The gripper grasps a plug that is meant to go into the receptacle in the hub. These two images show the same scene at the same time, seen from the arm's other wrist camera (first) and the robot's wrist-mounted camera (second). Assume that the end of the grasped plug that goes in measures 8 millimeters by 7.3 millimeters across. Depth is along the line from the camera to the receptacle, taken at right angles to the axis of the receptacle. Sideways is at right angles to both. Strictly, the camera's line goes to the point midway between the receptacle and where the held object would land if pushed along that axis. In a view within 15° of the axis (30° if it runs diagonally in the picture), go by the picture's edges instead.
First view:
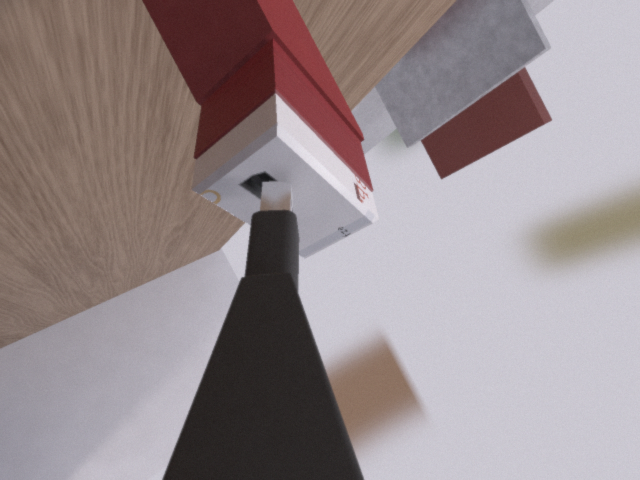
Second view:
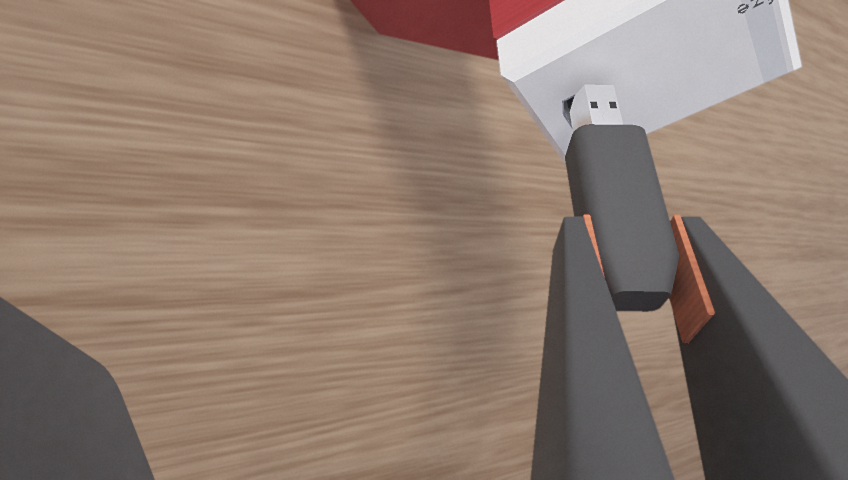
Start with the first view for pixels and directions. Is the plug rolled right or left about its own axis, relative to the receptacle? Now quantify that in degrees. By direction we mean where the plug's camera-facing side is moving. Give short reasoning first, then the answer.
Across its tip, its midline runs from (265, 192) to (292, 191)
Matched to the receptacle, that would run from (268, 197) to (288, 185)
So it's rolled about 36° right
So: Right, 36°
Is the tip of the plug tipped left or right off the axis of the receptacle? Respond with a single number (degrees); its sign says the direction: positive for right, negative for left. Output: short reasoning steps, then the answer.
Tip at (278, 191)
20 mm back along its center line: (274, 252)
If it were straight, that would be at (281, 252)
The difference has a component of 7.0 px left
At about 4.25 px/mm, that's 7.0 / 4.25 = 1.6 mm
Its back end leans asin(1.6 / 20) = 5° that way, so its tip points right
So: 5
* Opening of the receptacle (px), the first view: (262, 185)
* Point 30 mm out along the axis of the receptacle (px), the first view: (263, 281)
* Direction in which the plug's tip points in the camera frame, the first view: [-0.03, -0.82, 0.57]
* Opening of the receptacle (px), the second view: (585, 107)
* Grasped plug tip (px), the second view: (593, 98)
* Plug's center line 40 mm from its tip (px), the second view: (631, 276)
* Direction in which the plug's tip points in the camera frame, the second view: [0.02, -0.84, 0.54]
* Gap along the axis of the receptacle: 2.6 mm
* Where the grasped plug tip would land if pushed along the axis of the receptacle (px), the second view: (591, 89)
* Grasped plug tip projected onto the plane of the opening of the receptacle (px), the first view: (278, 184)
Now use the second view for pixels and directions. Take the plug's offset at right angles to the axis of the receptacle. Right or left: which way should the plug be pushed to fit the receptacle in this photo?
It should be pushed to the left.
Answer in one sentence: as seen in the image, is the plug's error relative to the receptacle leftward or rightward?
Its error is rightward.
